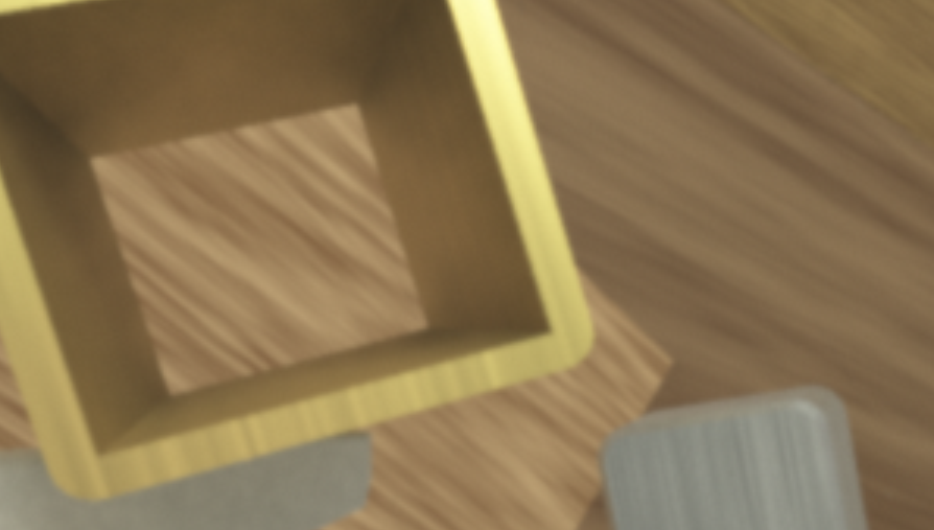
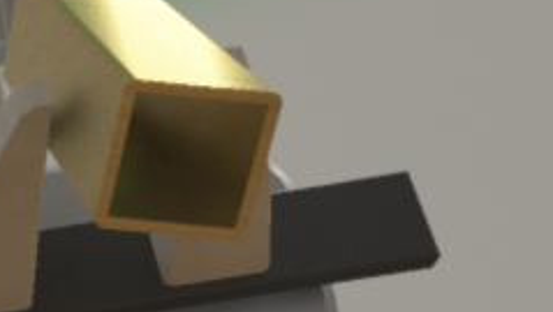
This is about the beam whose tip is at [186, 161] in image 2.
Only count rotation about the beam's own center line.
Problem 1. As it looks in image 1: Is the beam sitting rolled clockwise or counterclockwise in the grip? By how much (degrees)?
Counterclockwise, 16.1°
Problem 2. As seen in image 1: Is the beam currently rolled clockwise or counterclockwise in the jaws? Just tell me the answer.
Counterclockwise
